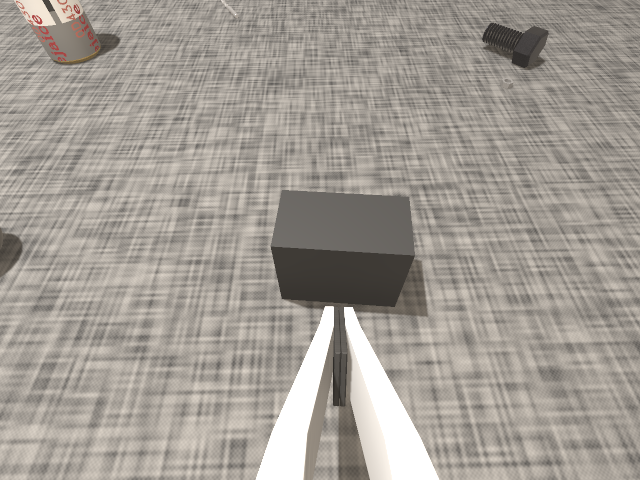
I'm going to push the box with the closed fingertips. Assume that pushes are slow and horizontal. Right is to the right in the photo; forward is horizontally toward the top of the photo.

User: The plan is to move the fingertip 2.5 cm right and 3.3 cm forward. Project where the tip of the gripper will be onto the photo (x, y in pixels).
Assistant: [383, 268]

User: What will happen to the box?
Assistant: It slides, and turns counterclockwise by about 20° (seen from above).
